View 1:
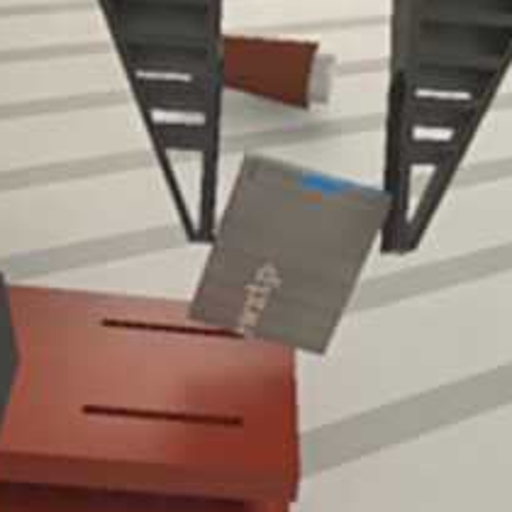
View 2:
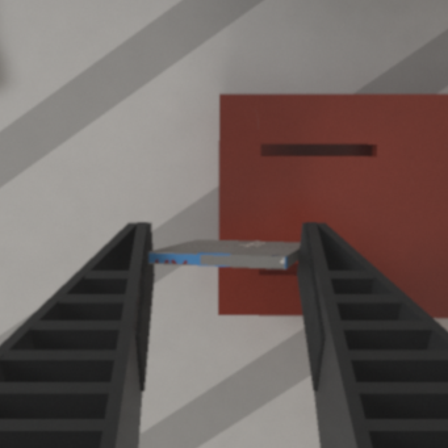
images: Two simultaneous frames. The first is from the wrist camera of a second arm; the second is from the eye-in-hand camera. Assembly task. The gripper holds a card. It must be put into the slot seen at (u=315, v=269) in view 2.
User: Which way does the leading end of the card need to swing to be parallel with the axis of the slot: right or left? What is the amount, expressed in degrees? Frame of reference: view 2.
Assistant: 12.0° left

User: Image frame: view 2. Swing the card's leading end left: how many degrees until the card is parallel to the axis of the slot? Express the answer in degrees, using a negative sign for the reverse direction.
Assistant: 12.0

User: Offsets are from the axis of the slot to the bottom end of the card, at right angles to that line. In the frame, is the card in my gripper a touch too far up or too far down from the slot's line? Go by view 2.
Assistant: up

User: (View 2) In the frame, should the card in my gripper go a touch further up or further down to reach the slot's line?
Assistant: down

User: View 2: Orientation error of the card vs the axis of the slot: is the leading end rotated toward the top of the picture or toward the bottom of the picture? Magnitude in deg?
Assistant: 3.8° down

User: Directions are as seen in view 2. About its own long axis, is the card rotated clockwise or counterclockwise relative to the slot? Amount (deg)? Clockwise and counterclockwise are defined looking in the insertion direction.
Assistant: 0.2° counterclockwise
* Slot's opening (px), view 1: (173, 329)
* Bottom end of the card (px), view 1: (255, 335)
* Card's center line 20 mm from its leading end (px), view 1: (295, 238)
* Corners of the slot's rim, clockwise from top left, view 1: (102, 318), (244, 331), (244, 339), (100, 326)
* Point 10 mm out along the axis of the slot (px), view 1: (177, 278)
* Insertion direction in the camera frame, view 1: [-0.13, 0.87, 0.48]
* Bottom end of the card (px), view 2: (252, 246)
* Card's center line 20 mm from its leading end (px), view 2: (230, 254)
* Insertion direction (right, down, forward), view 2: [0.04, -0.13, 0.99]
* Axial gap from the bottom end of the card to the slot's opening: 3.7 mm
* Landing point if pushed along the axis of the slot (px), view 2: (251, 243)
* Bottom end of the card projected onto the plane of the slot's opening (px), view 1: (253, 353)
